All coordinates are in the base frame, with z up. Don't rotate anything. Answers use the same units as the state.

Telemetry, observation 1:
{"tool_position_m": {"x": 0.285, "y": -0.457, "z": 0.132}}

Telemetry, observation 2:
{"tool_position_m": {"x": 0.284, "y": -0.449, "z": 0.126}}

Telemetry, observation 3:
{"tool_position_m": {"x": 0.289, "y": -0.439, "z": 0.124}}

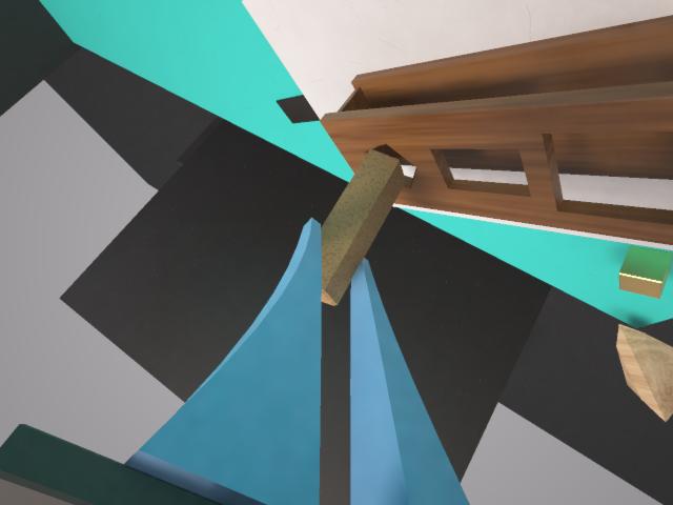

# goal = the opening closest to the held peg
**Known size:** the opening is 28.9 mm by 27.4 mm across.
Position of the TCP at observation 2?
{"x": 0.284, "y": -0.449, "z": 0.126}
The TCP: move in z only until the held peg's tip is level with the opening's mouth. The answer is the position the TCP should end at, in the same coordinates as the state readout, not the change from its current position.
{"x": 0.289, "y": -0.439, "z": 0.120}
